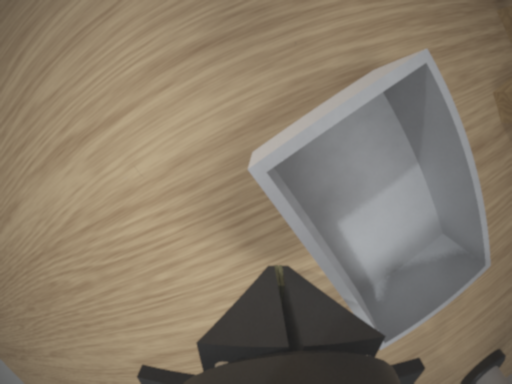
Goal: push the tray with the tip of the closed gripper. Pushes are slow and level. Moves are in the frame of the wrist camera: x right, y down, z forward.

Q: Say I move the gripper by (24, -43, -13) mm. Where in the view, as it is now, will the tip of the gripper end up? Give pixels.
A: (334, 189)

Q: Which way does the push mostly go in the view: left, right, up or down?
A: up

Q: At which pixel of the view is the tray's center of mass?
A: (386, 210)

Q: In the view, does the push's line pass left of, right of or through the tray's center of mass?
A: Left of it

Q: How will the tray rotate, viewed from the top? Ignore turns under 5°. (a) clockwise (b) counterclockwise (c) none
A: a
